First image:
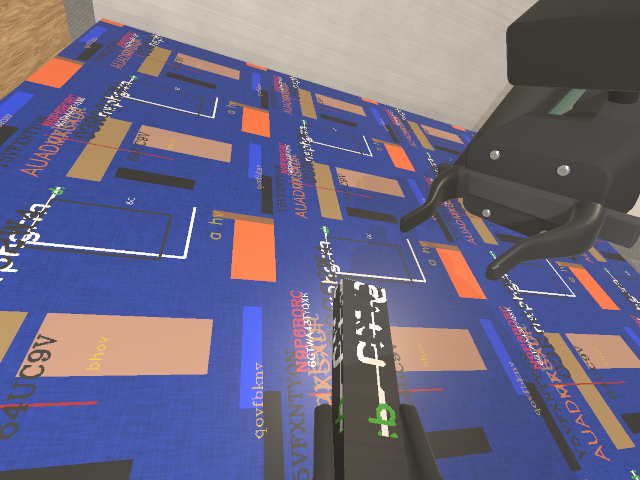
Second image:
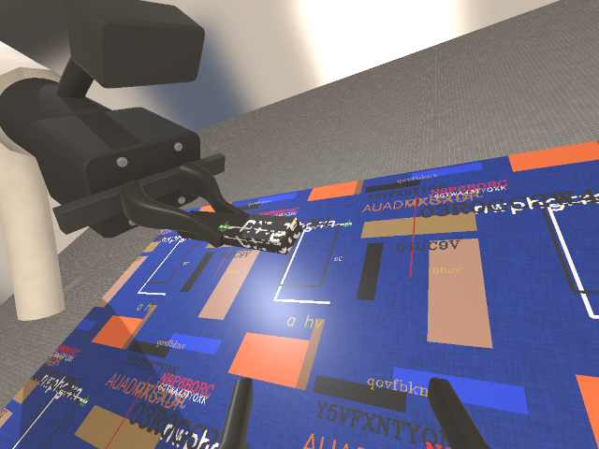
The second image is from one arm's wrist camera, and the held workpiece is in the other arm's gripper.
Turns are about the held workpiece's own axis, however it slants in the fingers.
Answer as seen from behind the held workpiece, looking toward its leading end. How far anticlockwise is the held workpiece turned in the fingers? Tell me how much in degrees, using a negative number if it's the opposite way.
-18.9
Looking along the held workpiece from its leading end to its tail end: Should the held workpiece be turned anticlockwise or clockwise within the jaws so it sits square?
Clockwise
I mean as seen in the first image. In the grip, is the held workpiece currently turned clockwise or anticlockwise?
Clockwise
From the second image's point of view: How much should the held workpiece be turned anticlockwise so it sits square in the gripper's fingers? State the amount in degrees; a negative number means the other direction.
-18.9
